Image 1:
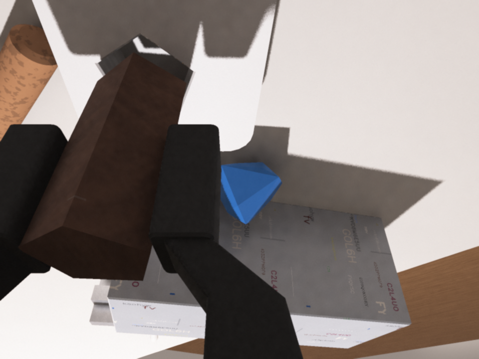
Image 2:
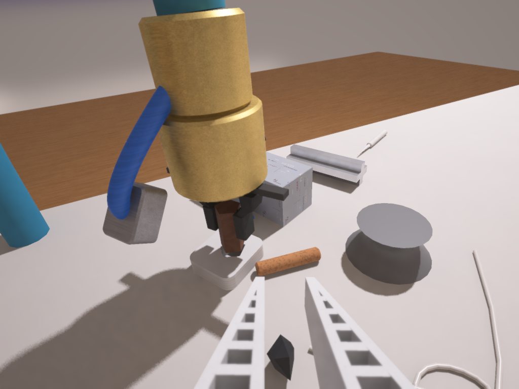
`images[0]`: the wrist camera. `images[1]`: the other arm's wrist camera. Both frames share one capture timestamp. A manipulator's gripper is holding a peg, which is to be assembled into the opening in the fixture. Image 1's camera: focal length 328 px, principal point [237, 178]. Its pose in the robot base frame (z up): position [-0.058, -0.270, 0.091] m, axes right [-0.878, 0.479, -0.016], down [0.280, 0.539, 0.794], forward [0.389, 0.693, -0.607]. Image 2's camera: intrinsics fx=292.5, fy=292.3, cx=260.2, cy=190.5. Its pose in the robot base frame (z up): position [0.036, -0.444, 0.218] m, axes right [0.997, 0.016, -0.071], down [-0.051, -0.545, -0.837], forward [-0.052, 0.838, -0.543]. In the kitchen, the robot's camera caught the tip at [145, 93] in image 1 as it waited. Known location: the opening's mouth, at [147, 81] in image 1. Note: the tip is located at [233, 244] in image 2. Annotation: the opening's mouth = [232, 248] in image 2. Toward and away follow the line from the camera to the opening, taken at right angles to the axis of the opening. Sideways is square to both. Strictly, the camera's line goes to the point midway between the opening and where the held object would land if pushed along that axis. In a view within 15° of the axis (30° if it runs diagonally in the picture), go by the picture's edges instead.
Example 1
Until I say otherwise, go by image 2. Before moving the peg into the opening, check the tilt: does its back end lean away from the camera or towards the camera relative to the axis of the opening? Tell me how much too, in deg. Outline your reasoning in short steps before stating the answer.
Tip at [233, 244]
30 mm back along its center line: [229, 221]
If it were straight, that would be at [229, 221]
The difference has a component of 0.3 px towards the camera
At about 0.67 px/mm, that's 0.3 / 0.67 = 0.4 mm
Its back end leans asin(0.4 / 30) = 1° that way, so its tip points away from the camera
Answer: towards, 1 degree
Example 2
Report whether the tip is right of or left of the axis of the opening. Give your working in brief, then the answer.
Tip at [233, 244], opening at [232, 248]
Gap along the axis ≈ 3.5 mm
Pushed straight in, it lands at [233, 247]
Its miss has a component of 1.3 px right
Scale that way ≈ 1.02 px/mm
Offset = 1.3 / 1.02 = 1.3 mm
Answer: right
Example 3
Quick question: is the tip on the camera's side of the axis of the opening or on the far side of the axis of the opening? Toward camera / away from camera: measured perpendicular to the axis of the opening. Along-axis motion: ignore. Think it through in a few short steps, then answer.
Image 2: tip at [233, 244], opening at [232, 248]
Image 1: tip at [145, 93], opening at [147, 81]
Let g be the gap along the axis, d the offset away from image 2's camera, and s the offset to the right in image 2
s ≈ 1.2 mm
In image 2 it looks 3.2 mm out along the axis: 0.73 g + 0.68 d = 3.2
In image 1 it looks 0.3 mm across the axis (right is positive): 0.91 d - 0.41 s = 0.3
Solving: g = 3.6 mm, d = 0.9 mm
Answer: far side
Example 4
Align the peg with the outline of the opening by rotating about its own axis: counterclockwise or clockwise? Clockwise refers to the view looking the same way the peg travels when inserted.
clockwise
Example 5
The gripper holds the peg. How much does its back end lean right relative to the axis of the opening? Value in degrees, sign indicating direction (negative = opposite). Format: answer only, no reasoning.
+1
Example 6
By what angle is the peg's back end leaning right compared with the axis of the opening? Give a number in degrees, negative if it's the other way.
+1
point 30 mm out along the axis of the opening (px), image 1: [122, 167]
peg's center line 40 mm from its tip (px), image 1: [102, 225]
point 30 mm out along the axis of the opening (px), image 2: [228, 224]
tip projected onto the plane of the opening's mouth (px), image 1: [147, 85]
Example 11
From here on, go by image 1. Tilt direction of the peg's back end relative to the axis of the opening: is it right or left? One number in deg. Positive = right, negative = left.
-1
